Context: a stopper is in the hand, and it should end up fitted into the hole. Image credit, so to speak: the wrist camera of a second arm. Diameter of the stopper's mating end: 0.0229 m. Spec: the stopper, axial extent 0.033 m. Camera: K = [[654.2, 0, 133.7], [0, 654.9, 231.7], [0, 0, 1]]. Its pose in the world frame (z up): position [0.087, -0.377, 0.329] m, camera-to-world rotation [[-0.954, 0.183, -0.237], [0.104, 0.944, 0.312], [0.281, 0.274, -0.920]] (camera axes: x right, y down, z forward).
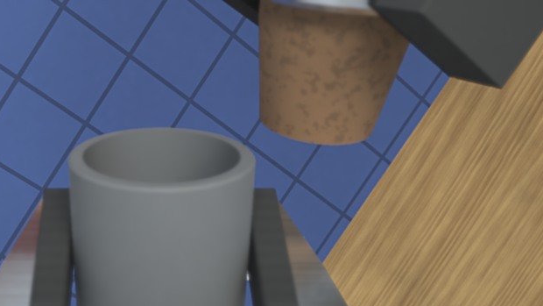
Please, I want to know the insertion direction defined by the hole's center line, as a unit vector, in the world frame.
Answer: [0.05, 0.99, -0.15]

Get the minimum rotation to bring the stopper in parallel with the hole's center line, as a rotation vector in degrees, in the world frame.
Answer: [6, 0, 1]

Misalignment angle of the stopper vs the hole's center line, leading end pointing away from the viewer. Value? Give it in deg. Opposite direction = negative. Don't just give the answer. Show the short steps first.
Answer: If it were straight, the stopper would be seen about 74° from end-on
It's seen about 69° from end-on
Its tail end leans 74 - 69 = 5° toward the viewer, so its leading end points away from the viewer
Answer: 5

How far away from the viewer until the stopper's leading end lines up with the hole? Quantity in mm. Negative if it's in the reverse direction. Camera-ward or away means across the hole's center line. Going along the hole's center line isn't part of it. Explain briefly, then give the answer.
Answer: Leading end at (315, 122), hole at (161, 154)
Gap along the axis ≈ 1.2 mm
Pushed straight in, it lands at (314, 129)
Its miss has a component of 31.2 px away from the viewer
Scale that way ≈ 1.96 px/mm
Offset = 31.2 / 1.96 = 15.9 mm
Answer: -15.9

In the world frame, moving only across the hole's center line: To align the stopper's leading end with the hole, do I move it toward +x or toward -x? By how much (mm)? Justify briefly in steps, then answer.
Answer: Move to the right ≈ -23.6 mm, along [-0.89, 0.11, 0.44]
Move away from the viewer ≈ -15.9 mm, along [-0.45, -0.11, -0.89]
x: -23.6 × -0.89 + -15.9 × -0.45 = 28.2 mm
Answer: +x, 28.2 mm

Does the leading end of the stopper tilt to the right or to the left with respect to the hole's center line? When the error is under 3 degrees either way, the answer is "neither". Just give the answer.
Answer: left

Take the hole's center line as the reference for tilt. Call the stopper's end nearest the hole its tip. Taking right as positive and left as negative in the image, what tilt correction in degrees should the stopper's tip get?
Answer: 4°

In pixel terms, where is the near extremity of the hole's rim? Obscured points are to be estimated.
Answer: (149, 182)

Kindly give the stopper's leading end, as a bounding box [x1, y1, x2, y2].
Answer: [259, 102, 372, 144]

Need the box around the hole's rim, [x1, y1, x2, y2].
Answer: [82, 130, 240, 183]

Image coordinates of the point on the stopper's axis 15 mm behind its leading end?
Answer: (333, 30)

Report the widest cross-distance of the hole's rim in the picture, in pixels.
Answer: 158 px

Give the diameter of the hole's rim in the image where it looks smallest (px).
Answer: 52 px

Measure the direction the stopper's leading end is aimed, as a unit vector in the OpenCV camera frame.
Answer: [-0.04, 0.85, 0.52]

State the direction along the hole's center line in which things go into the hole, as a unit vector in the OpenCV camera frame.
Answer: [0.01, 0.90, 0.44]

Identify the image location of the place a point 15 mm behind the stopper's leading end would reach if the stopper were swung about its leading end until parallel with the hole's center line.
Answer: (325, 28)

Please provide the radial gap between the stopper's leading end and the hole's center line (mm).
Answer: 28.4 mm
